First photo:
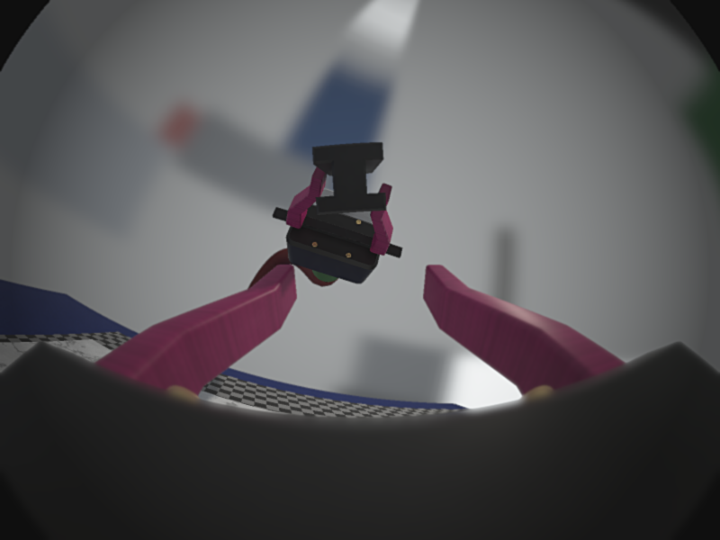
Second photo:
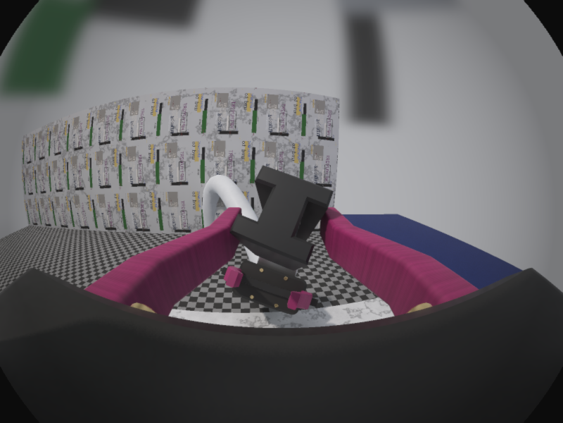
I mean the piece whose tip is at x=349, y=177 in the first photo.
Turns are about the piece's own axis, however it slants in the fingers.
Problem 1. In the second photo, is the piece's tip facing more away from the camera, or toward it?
Away
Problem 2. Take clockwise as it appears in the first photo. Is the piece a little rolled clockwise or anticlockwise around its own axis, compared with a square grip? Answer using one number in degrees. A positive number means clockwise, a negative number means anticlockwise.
-22
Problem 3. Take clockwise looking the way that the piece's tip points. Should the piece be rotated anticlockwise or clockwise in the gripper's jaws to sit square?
Anticlockwise
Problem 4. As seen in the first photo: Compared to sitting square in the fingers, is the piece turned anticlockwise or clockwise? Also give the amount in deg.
Anticlockwise, 22°
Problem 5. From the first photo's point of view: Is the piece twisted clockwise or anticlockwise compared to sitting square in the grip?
Anticlockwise
